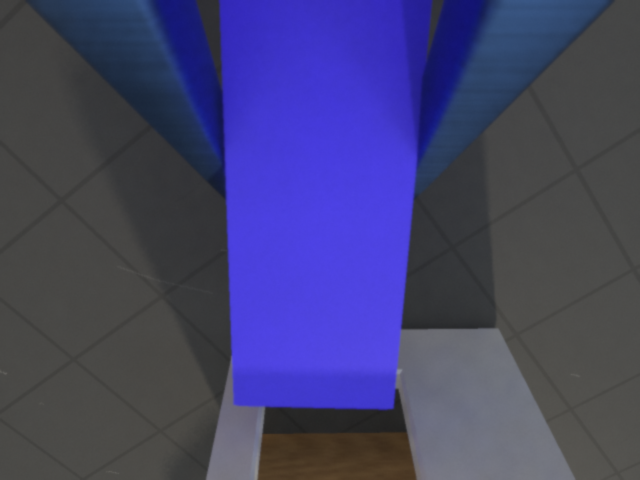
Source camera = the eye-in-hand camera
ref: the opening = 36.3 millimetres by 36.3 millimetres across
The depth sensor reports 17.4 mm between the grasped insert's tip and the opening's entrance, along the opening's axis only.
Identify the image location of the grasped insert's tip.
[314, 365]
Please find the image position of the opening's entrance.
[335, 422]
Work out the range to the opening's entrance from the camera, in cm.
14.0 cm
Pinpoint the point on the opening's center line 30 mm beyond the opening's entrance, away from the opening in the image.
[336, 319]
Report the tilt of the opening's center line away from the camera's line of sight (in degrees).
45 deg
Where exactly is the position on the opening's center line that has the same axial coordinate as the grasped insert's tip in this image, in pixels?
[336, 365]
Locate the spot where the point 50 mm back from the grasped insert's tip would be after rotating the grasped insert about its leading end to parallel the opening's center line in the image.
[311, 153]
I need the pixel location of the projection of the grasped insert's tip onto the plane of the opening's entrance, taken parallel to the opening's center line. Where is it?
[314, 422]
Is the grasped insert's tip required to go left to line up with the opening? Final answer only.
No
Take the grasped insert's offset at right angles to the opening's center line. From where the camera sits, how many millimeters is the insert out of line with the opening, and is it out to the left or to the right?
5.0 mm, to the left
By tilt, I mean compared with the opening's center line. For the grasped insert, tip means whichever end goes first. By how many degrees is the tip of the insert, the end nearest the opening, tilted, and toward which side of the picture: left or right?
2° to the left
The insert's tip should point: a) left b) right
b
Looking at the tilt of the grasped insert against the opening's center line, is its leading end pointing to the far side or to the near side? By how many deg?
Near side, 5 deg
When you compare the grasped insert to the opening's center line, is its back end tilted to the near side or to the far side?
Far side
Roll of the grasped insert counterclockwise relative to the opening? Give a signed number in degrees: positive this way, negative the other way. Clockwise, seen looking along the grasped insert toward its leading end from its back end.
-1
